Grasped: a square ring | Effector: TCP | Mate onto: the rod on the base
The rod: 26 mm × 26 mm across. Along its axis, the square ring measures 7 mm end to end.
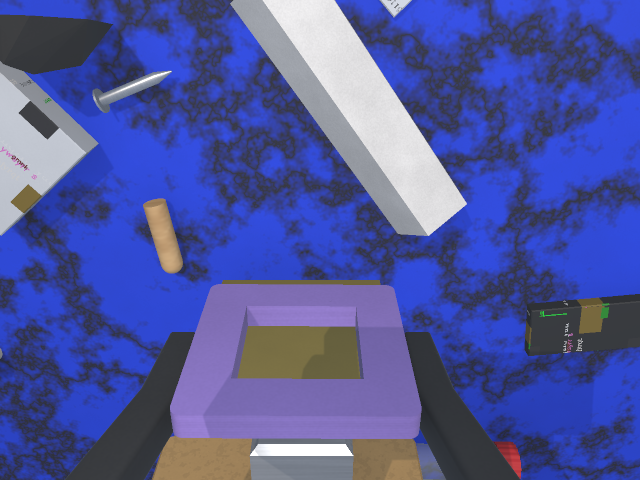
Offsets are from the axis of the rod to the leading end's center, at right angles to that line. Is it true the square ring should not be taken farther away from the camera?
Yes

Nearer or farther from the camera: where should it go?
nearer
